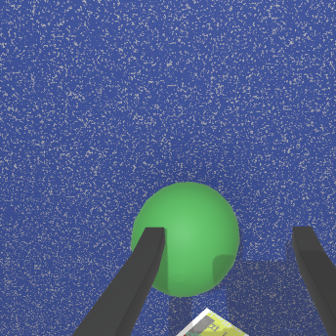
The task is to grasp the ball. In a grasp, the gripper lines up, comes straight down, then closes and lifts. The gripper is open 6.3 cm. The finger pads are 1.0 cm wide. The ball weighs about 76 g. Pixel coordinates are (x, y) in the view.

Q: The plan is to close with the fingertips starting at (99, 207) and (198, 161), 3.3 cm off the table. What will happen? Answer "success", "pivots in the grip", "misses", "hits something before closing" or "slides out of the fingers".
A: misses
